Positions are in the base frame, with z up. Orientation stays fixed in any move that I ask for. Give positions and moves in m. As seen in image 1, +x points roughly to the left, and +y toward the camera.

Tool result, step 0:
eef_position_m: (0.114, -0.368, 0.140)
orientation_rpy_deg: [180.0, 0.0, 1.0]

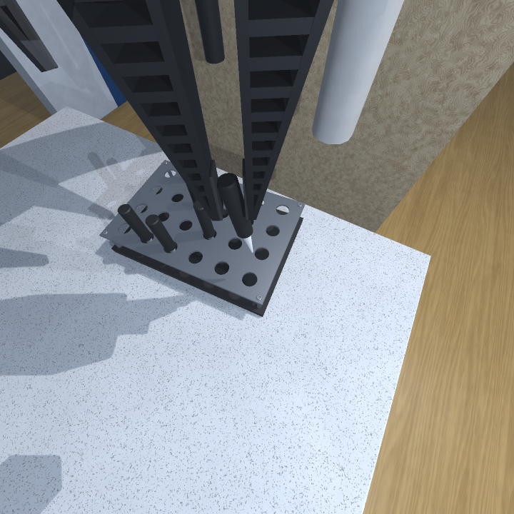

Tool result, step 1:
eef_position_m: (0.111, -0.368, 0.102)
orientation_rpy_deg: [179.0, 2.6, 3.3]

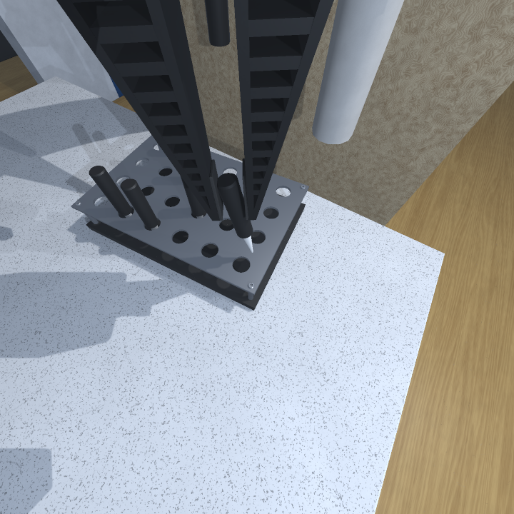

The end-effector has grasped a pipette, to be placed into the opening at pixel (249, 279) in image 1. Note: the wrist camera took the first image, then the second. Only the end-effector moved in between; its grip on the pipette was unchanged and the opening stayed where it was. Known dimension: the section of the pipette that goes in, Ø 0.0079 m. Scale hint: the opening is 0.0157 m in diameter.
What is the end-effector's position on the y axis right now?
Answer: -0.368

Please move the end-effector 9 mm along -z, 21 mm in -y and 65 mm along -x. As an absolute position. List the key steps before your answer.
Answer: Now at (0.111, -0.368, 0.102)
Move by (-0.065, -0.021, -0.009)
x: 0.111 - 0.065 = 0.046
y: -0.368 - 0.021 = -0.389
z: 0.102 - 0.009 = 0.093
So: (0.046, -0.389, 0.093)
